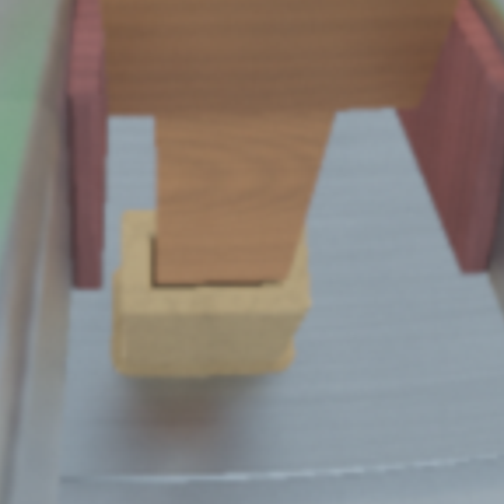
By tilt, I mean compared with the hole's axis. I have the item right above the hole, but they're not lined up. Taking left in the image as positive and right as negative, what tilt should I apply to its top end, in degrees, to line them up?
-2°
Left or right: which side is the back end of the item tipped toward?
Left
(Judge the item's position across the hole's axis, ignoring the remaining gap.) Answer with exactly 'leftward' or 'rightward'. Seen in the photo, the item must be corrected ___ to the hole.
leftward
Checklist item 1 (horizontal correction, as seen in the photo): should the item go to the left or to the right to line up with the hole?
Left
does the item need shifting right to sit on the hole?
no
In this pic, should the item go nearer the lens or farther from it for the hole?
Farther
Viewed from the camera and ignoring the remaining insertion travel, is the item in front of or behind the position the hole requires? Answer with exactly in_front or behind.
in_front
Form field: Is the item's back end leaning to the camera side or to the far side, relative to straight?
The back end leans 3° to the far side.
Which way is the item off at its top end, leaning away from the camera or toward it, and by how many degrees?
Away from the camera, 3°
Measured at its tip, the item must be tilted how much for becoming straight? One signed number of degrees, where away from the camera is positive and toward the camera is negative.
+3°
